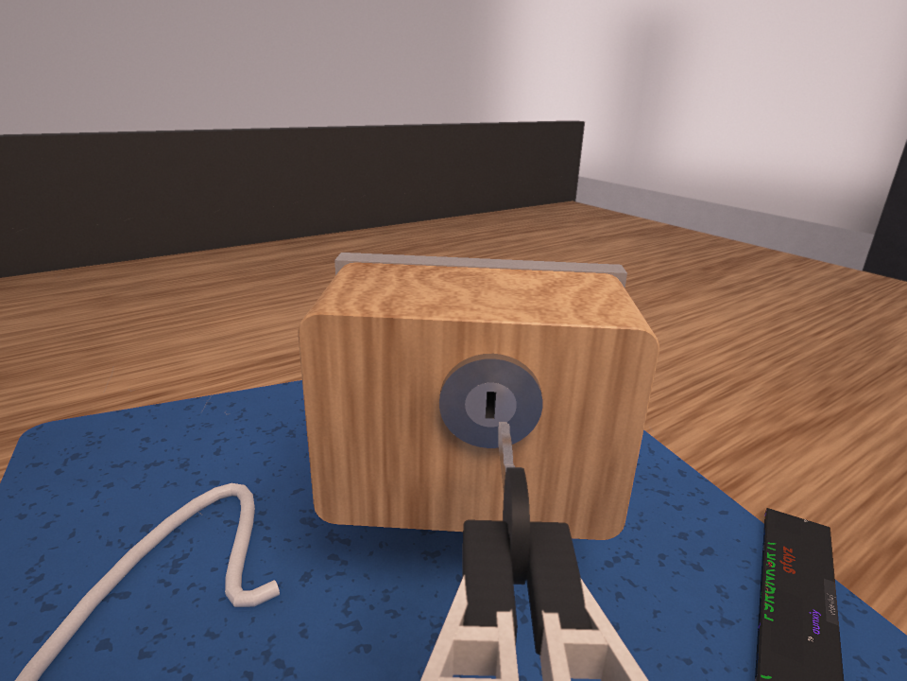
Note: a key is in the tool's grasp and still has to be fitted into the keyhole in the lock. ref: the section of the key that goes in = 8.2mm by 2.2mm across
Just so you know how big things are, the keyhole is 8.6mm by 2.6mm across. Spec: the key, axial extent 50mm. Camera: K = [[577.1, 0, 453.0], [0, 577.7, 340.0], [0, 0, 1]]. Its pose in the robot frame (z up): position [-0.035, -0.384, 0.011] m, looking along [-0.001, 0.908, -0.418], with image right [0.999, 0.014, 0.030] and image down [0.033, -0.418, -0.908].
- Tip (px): [502, 426]
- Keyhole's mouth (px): [490, 405]
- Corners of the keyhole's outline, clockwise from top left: [486, 391], [496, 391], [494, 418], [485, 418]
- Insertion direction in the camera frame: [0.05, -0.42, 0.91]
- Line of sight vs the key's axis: 29°
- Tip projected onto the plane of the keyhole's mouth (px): [501, 408]
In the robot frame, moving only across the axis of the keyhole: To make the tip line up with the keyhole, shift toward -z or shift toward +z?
+z
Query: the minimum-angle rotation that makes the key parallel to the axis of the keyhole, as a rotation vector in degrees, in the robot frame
[5, 0, -2]
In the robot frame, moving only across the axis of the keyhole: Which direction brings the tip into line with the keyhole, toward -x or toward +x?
-x
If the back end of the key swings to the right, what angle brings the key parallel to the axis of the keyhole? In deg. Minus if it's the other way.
-2
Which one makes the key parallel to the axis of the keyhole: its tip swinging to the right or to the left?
Right
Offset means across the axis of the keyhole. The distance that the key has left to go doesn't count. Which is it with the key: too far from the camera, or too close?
Too far from the camera, 1.1 mm.
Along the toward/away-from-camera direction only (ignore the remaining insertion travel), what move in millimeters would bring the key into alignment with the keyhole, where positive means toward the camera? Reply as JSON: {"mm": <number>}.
{"mm": 1.1}
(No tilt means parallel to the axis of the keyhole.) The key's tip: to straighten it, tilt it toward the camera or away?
Toward, by 4°.
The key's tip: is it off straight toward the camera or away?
Away, by 4°.
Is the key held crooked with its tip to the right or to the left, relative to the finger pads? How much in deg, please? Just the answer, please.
0°
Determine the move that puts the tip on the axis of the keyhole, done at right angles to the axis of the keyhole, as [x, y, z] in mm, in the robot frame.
[-3.1, 0.1, 0.8]
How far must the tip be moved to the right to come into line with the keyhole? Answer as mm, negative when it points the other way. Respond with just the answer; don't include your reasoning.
-3.1
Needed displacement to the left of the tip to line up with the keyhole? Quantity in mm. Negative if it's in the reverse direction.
3.1
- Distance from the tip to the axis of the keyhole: 3.3 mm
